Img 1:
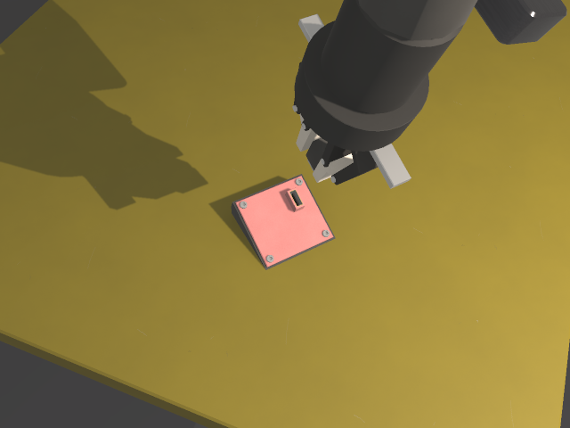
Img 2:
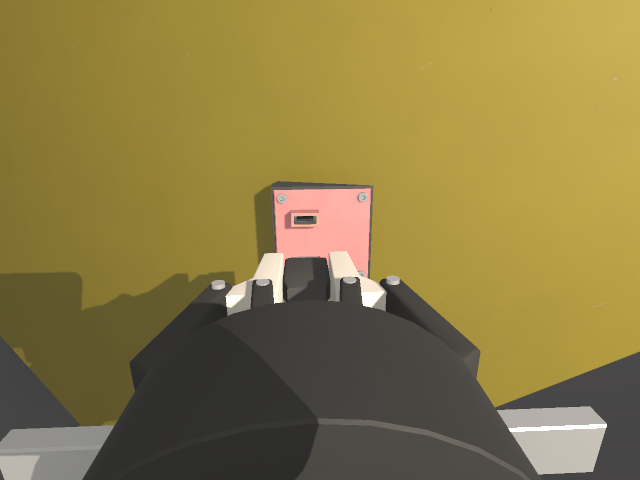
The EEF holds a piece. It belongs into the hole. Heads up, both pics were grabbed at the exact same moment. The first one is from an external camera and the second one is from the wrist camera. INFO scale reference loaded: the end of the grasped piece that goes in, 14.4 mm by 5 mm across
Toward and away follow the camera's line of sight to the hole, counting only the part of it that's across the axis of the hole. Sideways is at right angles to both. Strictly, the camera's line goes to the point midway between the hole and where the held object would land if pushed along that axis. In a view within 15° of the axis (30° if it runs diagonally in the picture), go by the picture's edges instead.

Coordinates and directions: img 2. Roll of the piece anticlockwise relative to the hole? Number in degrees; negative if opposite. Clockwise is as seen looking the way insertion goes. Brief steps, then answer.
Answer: Across its tip, its midline runs from [291, 261] to [320, 260]
Matched to the hole, that would run from [291, 261] to [320, 260]
So it's rolled about 0°
Answer: 0
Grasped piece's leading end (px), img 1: [313, 166]
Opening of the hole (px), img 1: [296, 198]
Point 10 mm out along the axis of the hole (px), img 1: [298, 194]
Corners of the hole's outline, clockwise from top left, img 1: [289, 192], [295, 189], [302, 204], [297, 206]
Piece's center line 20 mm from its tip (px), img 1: [319, 156]
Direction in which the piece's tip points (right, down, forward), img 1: [-0.20, 0.32, 0.93]
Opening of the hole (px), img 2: [305, 220]
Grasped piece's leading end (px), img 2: [305, 261]
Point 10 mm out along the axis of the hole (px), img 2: [305, 224]
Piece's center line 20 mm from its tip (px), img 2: [306, 278]
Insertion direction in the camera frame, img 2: [-0.04, -0.32, 0.95]
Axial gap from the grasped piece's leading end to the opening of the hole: 72.9 mm
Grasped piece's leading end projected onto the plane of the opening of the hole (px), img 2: [305, 220]
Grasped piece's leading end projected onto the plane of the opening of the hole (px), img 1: [296, 198]
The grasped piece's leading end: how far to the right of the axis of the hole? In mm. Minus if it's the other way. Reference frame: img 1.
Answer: -0.1
